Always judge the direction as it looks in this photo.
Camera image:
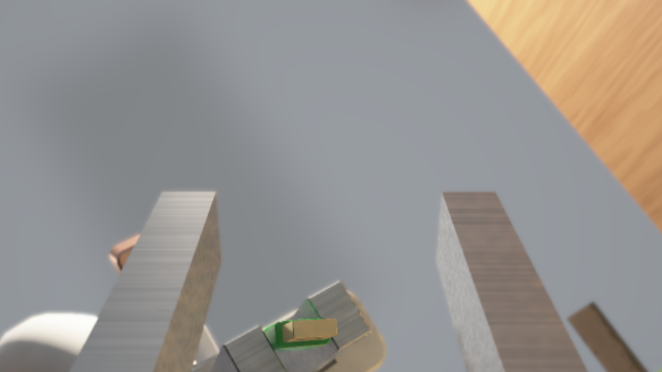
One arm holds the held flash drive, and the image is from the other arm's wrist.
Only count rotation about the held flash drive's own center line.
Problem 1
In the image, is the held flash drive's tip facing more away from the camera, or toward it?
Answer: toward
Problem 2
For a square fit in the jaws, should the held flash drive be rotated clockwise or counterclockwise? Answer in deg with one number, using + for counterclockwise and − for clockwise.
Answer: 25
